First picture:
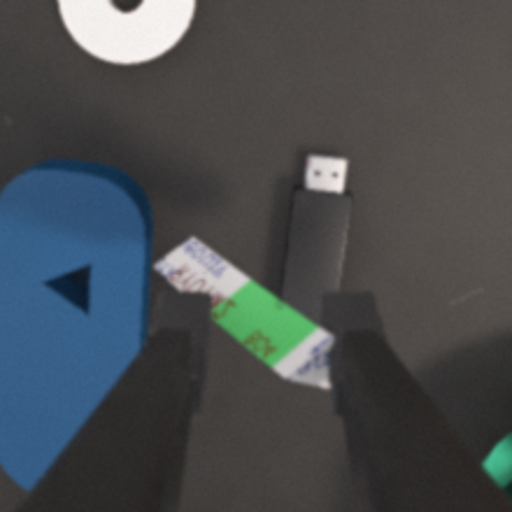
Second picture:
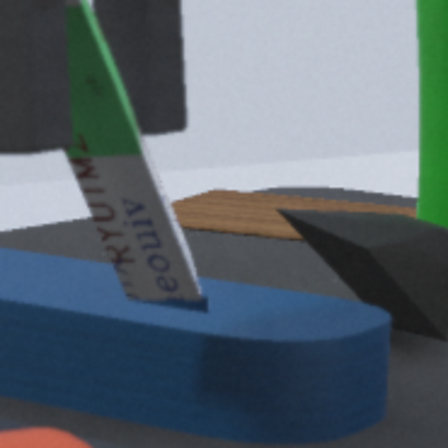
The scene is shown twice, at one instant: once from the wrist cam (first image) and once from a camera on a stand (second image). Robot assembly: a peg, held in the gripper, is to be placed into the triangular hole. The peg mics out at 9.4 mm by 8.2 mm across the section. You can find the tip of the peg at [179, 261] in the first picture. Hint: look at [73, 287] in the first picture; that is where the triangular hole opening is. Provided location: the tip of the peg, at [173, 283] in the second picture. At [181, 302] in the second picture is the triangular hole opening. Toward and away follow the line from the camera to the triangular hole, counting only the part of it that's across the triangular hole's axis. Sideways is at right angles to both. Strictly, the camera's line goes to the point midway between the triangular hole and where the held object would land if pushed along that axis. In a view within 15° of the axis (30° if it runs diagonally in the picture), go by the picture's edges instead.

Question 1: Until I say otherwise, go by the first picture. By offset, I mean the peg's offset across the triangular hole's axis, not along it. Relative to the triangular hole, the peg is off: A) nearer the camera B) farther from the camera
A
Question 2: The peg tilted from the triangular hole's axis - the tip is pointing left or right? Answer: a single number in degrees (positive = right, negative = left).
-33
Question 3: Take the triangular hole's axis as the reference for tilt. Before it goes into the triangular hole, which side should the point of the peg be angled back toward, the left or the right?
It should be angled back toward the right.
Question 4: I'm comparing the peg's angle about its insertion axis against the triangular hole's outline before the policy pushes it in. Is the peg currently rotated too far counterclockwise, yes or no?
Yes.
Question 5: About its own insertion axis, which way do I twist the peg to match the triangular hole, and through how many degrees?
Clockwise, through 5 degrees.
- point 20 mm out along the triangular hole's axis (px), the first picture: [48, 323]
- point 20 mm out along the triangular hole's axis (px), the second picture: [188, 143]
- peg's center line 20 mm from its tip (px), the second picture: [115, 143]
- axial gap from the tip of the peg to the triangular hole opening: 0.68 cm
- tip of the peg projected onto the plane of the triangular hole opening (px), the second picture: [170, 343]
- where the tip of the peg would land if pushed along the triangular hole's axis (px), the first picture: [183, 251]
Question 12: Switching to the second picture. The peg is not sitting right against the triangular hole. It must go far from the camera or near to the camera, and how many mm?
Far from the camera, by 24.5 mm.
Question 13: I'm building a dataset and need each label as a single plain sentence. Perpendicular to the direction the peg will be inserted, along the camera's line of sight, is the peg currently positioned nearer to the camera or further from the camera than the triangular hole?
It is positioned nearer to the camera.
